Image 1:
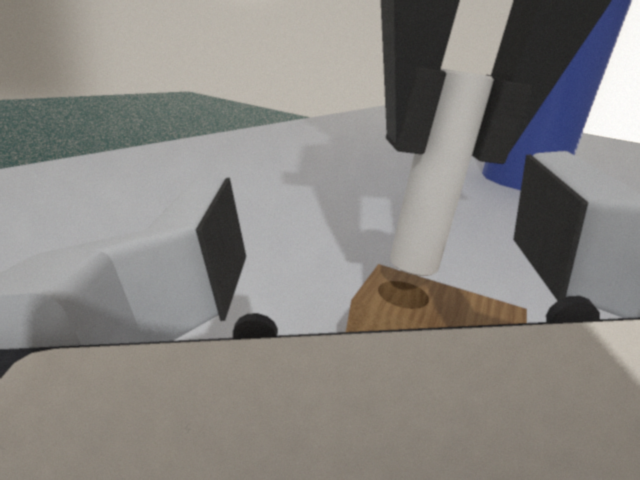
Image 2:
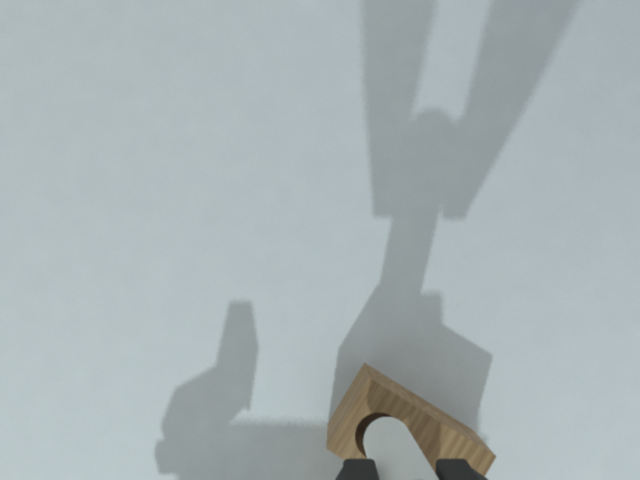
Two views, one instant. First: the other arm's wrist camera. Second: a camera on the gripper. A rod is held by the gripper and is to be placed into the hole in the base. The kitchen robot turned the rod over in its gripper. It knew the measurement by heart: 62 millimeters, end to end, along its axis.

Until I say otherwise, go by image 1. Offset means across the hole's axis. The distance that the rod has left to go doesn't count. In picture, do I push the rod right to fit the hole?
No
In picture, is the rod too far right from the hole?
Yes
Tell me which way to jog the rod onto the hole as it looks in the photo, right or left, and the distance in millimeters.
Left, 1.1 millimeters
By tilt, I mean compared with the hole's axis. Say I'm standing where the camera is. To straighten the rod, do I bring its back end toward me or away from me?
Toward
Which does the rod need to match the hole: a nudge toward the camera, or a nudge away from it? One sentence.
It needs a nudge toward the camera.
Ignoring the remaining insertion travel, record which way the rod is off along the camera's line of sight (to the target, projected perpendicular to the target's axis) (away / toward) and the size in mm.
Away, 2.5 mm
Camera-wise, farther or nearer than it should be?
Farther
